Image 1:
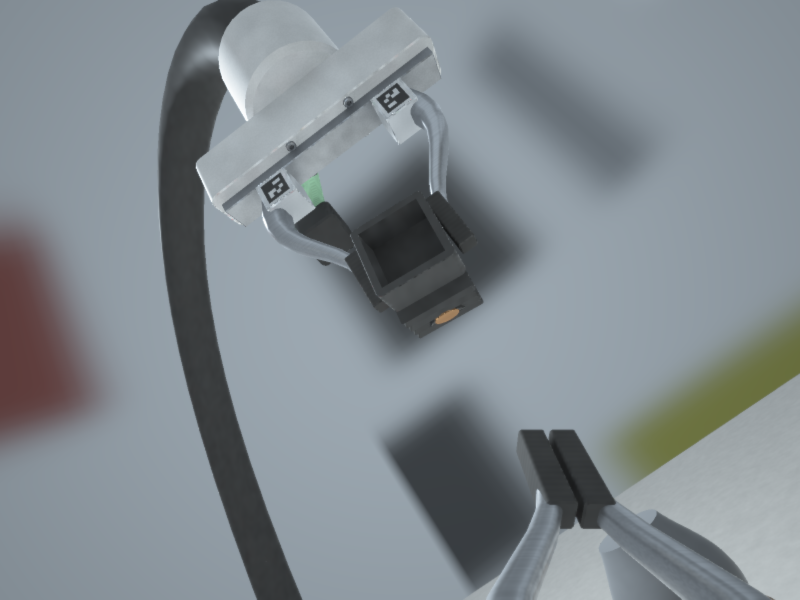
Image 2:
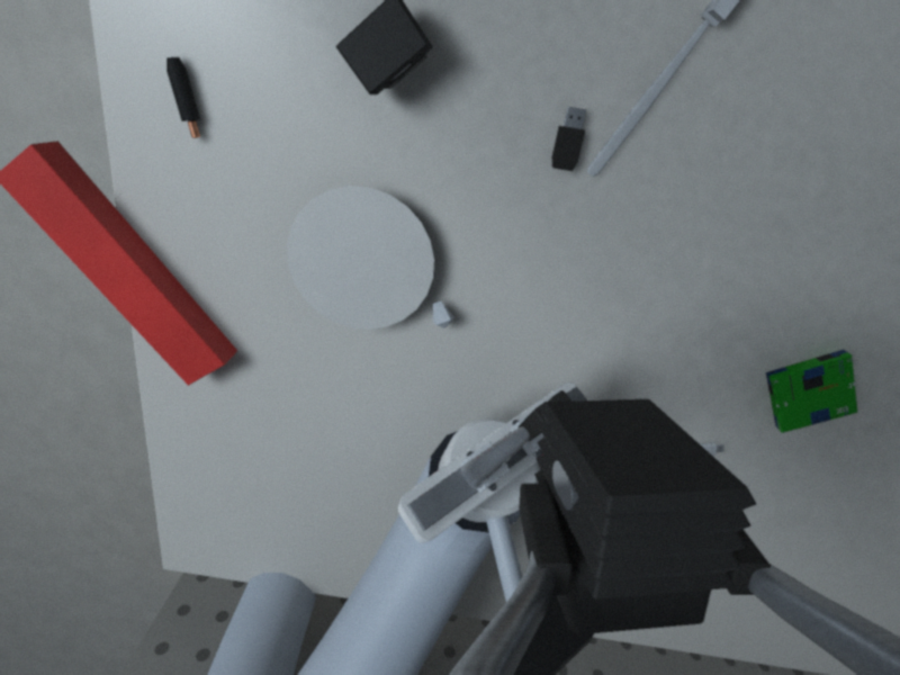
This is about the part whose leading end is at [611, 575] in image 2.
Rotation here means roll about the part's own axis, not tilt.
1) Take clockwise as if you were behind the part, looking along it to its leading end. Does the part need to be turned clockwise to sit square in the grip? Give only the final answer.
yes
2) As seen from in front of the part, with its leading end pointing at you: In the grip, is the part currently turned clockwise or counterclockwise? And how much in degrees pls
clockwise, 7 deg
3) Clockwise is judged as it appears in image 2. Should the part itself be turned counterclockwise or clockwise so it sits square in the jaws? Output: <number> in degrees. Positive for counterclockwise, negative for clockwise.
-7
